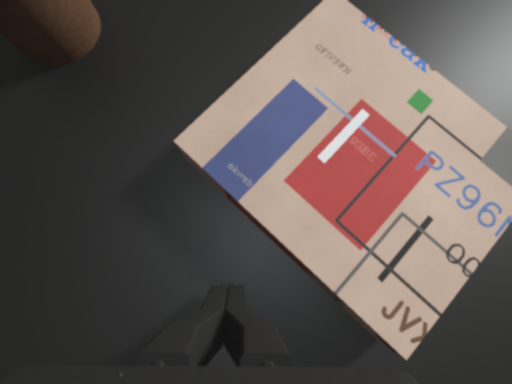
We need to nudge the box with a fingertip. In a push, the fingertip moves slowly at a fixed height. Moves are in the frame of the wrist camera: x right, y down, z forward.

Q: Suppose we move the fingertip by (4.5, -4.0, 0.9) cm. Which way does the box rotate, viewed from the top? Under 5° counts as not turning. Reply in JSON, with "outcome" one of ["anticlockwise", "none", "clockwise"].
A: {"outcome": "none"}

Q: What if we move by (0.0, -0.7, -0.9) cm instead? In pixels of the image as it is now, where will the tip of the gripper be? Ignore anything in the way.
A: (226, 292)

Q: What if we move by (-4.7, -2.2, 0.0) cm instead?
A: (142, 260)
